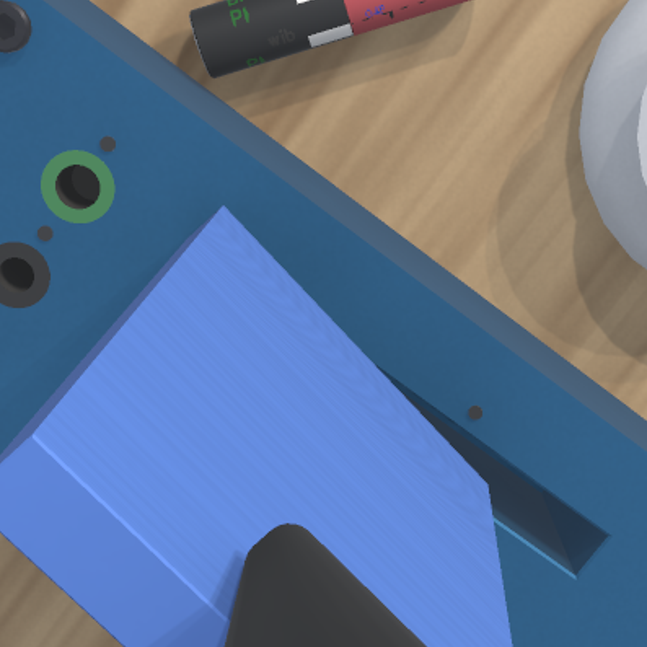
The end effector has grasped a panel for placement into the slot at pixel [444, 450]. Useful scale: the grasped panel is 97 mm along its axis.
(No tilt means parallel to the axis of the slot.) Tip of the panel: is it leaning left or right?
Right.
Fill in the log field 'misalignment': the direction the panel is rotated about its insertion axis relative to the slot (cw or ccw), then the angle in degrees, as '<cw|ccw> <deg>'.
cw 11
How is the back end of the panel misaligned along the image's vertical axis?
Tilted down
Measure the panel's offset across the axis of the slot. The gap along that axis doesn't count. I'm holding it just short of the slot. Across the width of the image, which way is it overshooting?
To the left.
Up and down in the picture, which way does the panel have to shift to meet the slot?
Down
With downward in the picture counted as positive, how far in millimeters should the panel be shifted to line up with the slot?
+12.6 mm
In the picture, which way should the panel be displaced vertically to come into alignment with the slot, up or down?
Down
